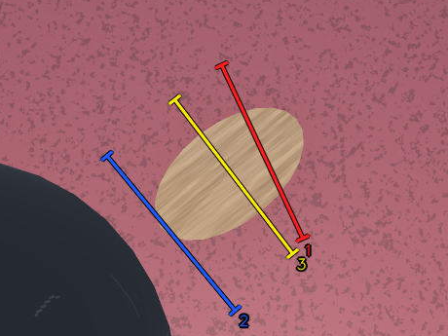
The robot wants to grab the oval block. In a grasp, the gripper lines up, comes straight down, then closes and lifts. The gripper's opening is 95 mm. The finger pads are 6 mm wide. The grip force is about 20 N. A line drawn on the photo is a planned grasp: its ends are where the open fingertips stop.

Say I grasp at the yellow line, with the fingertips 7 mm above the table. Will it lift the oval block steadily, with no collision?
Yes
